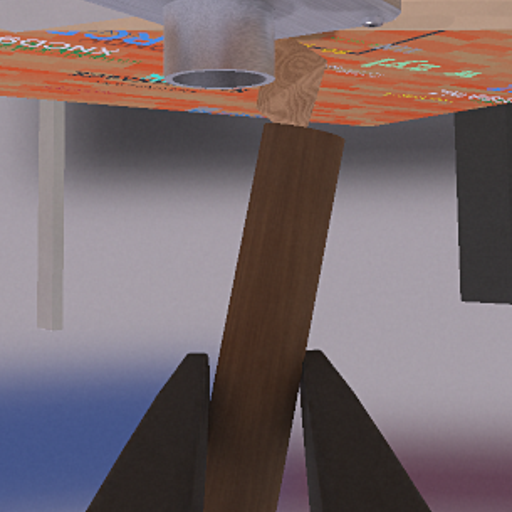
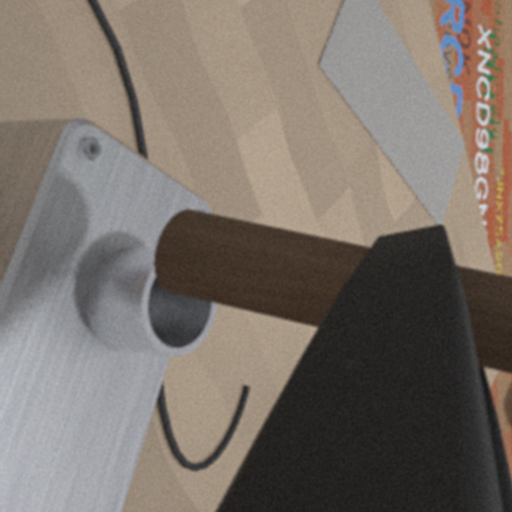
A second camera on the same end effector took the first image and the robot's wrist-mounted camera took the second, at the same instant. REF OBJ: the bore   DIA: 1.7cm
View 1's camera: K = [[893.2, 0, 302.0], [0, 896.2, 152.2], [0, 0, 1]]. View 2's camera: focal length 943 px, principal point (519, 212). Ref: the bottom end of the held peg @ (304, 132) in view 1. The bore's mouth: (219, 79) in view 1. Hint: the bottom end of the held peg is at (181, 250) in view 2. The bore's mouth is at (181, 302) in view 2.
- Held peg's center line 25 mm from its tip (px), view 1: (277, 273)
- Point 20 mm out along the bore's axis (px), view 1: (220, 190)
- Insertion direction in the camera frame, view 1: [-0.02, -0.99, 0.10]
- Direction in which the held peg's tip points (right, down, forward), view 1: [0.19, -0.98, 0.10]
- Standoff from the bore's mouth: 10 mm
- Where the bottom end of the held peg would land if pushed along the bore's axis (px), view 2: (135, 249)
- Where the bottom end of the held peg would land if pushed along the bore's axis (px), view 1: (303, 74)
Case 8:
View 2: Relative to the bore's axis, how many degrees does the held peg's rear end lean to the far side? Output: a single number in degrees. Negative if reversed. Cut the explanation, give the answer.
7.5
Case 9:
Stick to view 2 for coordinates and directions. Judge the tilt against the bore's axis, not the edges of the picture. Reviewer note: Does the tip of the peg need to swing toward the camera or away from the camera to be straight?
The tip needs to swing 7.5° away from the camera.
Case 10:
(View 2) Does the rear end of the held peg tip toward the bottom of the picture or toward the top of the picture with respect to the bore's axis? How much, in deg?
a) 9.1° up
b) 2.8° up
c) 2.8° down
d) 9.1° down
d
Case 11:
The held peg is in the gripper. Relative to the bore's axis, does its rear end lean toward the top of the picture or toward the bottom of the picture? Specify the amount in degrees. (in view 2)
Down, 9.1°
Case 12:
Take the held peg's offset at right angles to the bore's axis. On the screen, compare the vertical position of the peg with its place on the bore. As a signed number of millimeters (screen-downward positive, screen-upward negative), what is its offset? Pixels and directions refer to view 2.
-9 mm
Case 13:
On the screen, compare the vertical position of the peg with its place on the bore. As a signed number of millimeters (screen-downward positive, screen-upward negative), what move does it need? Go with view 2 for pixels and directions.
+9 mm
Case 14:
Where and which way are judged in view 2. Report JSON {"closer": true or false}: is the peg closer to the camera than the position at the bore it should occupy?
{"closer": true}
